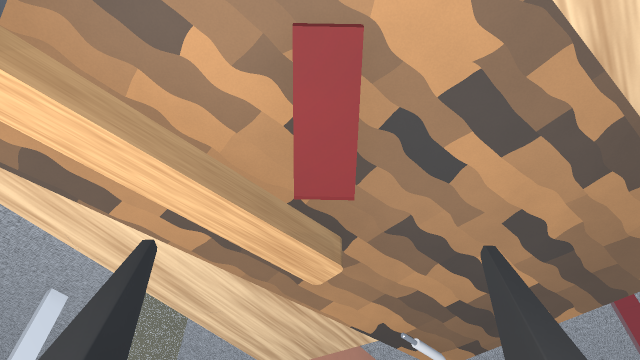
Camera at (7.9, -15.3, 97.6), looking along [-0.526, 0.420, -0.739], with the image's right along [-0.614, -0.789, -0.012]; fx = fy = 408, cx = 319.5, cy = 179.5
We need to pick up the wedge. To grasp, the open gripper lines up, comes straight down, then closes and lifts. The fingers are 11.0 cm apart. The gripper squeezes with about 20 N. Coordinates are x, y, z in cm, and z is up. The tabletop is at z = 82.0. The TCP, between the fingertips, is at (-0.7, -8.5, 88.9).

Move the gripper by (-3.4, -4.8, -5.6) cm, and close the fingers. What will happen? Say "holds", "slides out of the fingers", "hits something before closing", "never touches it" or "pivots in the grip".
hits something before closing
